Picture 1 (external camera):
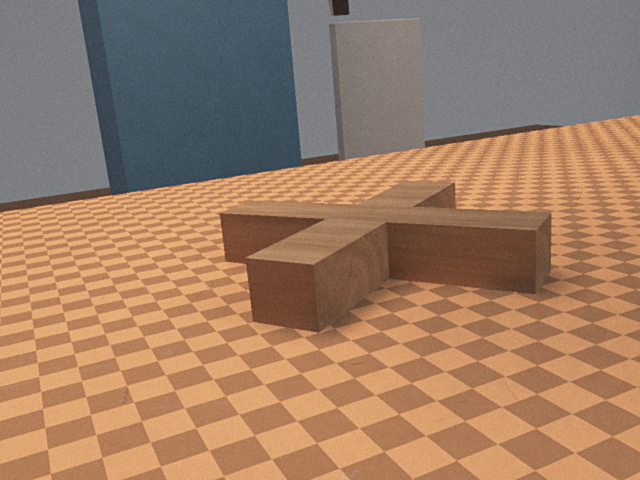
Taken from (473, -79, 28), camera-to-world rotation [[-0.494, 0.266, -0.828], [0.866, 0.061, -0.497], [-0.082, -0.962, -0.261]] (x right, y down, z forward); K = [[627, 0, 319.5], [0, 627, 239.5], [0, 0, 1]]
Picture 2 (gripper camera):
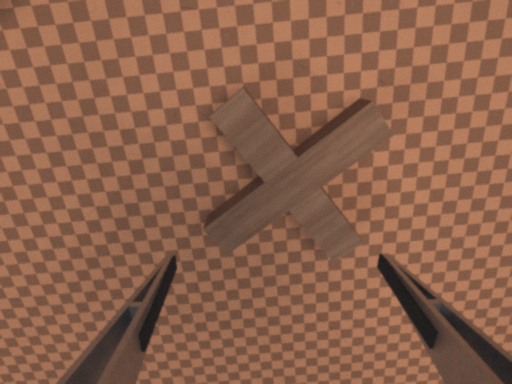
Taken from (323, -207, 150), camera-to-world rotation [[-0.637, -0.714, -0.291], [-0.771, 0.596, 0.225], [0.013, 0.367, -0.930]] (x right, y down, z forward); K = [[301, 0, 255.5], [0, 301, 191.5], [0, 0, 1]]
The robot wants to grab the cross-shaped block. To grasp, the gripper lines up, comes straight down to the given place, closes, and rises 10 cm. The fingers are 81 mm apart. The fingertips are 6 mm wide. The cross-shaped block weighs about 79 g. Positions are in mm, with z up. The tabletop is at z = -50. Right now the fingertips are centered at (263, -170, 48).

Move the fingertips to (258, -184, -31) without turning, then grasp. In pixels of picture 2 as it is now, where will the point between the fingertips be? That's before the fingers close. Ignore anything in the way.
(289, 183)

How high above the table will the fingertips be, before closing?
19 mm

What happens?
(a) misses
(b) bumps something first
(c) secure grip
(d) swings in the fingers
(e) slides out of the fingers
c
